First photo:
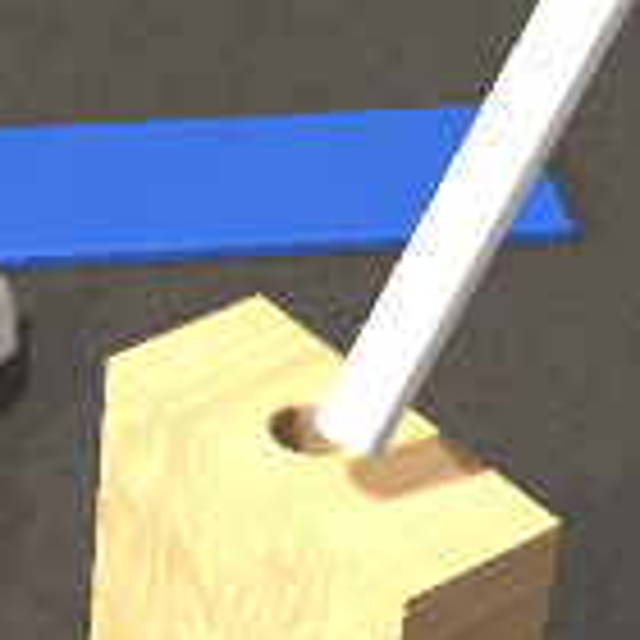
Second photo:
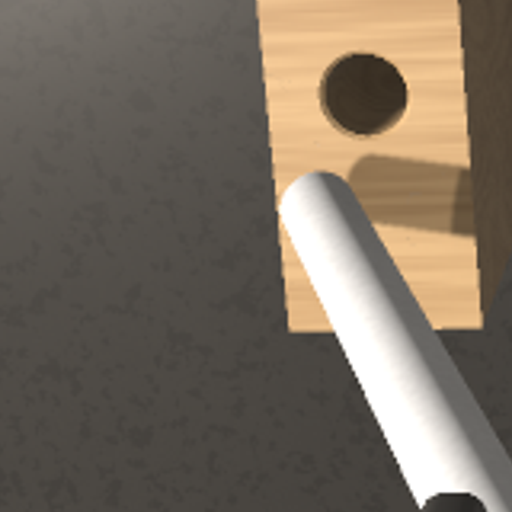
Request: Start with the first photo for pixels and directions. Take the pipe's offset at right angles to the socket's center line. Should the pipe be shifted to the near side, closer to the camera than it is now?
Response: No

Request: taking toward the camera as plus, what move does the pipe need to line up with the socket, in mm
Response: -8.8 mm

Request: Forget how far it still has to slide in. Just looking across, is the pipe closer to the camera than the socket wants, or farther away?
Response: closer

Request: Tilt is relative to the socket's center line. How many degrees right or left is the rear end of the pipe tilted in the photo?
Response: 20° right.

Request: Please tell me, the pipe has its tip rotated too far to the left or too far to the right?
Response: Too far to the left.

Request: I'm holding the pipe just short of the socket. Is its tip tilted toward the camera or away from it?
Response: Toward the camera.

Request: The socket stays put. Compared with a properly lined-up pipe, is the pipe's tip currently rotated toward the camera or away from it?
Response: The tip is rotated 14° toward the camera.

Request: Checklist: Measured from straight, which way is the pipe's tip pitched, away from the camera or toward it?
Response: The tip is pitched 14° toward the camera.

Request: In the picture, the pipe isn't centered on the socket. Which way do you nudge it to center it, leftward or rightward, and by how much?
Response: Leftward, 3.4 mm
